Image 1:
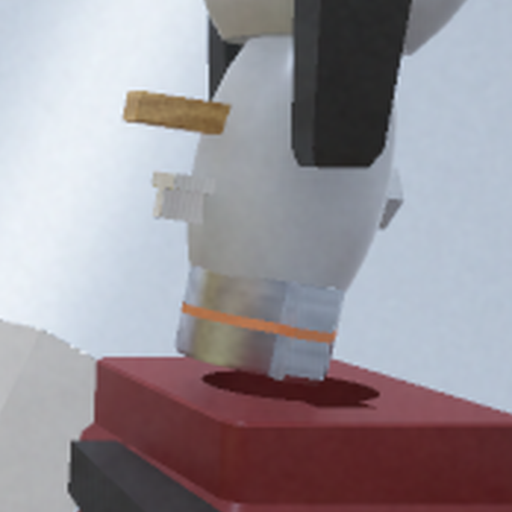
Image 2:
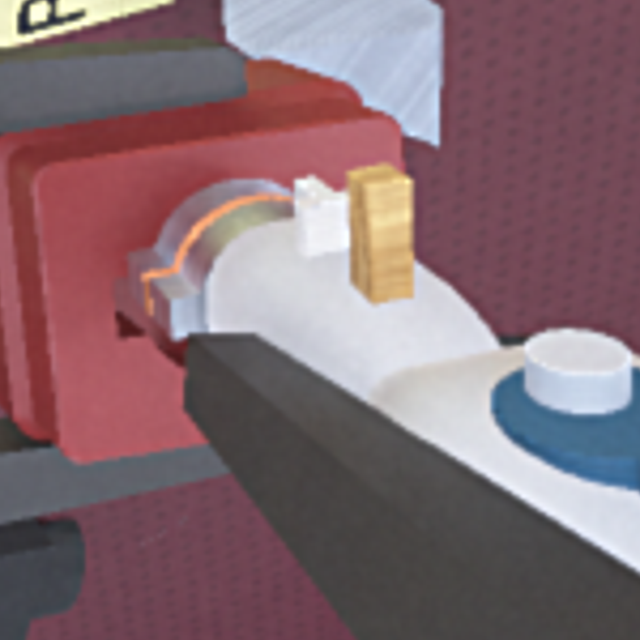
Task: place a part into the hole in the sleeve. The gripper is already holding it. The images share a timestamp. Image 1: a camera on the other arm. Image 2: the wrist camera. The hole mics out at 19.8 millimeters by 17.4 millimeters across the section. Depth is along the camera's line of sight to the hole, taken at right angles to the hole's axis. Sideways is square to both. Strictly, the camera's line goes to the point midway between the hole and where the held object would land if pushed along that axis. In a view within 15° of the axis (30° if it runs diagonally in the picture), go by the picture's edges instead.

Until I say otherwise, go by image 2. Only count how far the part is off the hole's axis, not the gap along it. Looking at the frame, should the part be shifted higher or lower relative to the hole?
Lower
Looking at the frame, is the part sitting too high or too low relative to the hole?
Too high
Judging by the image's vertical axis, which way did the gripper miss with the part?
Up
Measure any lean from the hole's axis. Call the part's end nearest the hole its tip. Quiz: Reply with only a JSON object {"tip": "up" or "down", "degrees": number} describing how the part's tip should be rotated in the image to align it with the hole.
{"tip": "down", "degrees": 8.6}
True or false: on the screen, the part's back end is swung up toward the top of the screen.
False
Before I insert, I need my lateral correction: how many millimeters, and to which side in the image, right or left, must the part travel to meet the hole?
1.4 mm, right
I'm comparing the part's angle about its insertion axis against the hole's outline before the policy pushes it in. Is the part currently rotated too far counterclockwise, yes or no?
Yes.
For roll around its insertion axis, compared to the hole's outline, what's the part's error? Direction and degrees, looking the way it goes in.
Counterclockwise 2.3°
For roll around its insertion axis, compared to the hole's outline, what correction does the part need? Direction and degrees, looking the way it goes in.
Clockwise 2.3°
